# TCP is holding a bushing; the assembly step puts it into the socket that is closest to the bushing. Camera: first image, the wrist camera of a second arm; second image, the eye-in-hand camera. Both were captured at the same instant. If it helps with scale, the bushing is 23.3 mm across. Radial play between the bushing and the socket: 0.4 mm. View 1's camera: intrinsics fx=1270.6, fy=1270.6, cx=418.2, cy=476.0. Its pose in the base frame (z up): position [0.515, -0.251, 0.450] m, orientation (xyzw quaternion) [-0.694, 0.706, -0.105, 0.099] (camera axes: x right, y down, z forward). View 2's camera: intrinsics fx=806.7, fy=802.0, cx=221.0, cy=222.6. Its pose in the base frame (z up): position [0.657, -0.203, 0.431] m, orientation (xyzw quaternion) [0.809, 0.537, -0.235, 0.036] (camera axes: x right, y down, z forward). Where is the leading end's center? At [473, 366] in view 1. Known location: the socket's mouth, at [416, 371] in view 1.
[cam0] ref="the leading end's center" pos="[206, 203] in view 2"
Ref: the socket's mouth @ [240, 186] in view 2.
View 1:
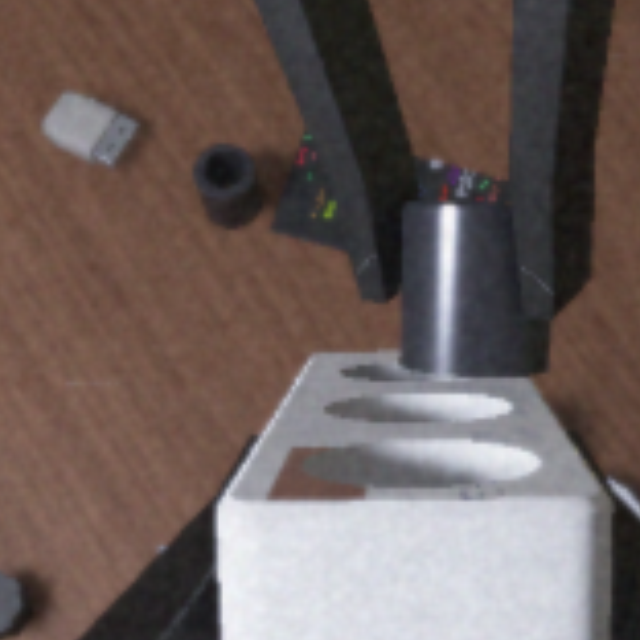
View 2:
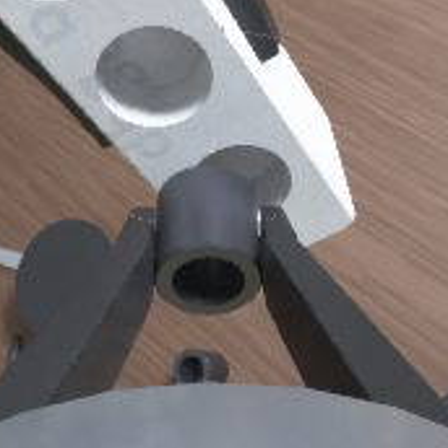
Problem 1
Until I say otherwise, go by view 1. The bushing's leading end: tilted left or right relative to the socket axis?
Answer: left
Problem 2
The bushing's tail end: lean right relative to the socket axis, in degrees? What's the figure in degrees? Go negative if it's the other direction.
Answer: 3
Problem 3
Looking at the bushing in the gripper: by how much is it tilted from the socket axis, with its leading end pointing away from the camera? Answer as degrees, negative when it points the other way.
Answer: 1
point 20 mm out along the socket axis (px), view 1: [414, 240]
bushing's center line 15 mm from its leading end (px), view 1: [477, 268]
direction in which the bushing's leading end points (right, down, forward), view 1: [-0.03, 0.97, 0.22]
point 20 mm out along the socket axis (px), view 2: [248, 246]
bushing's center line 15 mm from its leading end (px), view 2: [207, 249]
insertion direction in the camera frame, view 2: [-0.07, -0.68, 0.73]
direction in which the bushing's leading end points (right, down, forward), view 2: [-0.03, -0.69, 0.72]
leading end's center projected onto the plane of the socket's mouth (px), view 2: [206, 201]
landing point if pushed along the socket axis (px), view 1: [473, 370]
